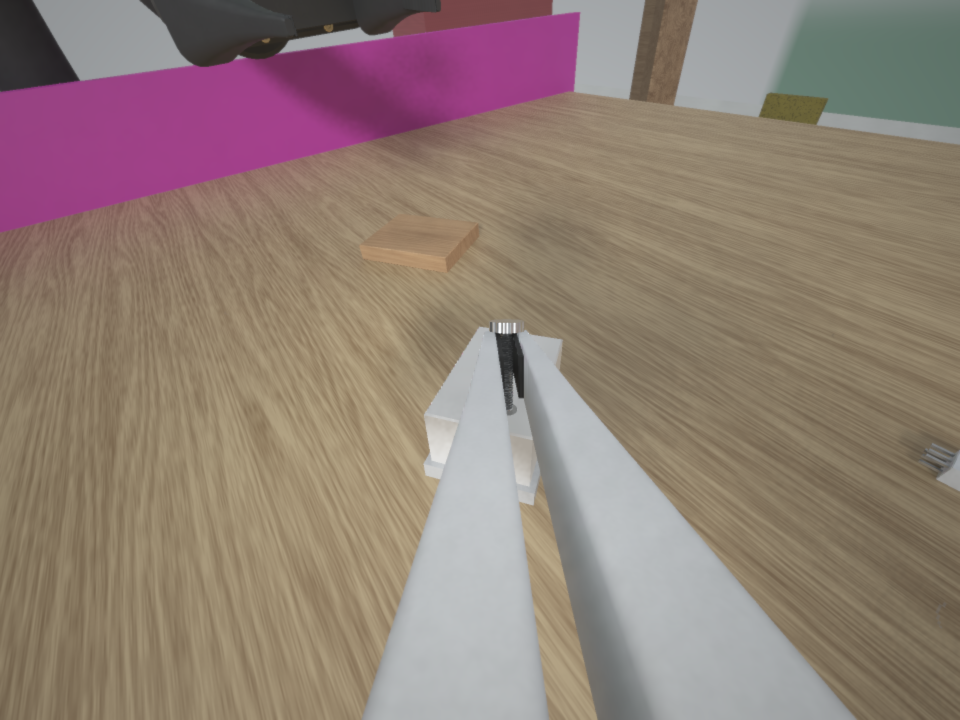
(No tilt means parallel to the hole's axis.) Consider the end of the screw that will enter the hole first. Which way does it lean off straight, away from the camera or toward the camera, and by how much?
Toward the camera, 25°
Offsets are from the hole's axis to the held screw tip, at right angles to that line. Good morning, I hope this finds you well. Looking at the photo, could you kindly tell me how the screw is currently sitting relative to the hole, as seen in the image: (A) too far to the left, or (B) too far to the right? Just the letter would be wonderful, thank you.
A
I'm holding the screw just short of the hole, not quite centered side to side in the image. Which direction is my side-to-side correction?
Rightward.
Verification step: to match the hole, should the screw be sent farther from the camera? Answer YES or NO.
YES
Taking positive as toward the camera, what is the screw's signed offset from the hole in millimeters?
+2.1 mm
